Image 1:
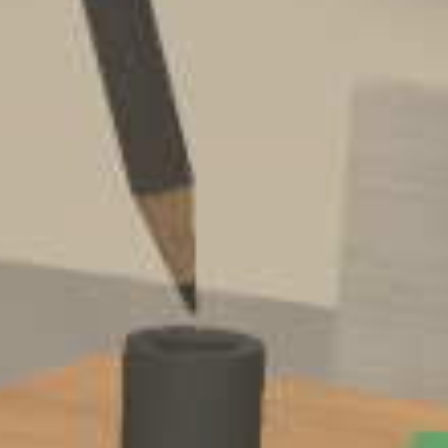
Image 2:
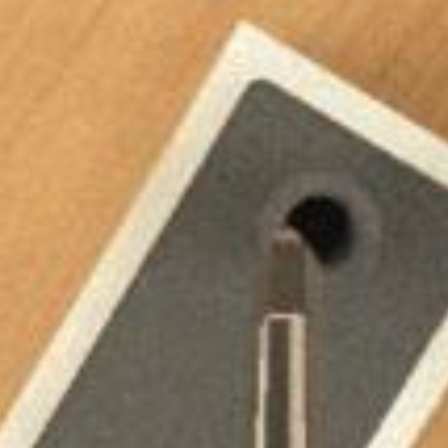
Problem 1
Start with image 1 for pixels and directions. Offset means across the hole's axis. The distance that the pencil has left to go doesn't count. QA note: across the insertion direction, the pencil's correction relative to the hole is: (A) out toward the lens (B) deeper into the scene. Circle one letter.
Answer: A
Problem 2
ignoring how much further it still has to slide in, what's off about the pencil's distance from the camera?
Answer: it's too far
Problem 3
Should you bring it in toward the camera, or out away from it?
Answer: In toward the camera
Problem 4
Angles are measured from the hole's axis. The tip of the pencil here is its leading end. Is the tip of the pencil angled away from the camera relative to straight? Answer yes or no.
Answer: yes
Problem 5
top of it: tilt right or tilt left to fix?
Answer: right
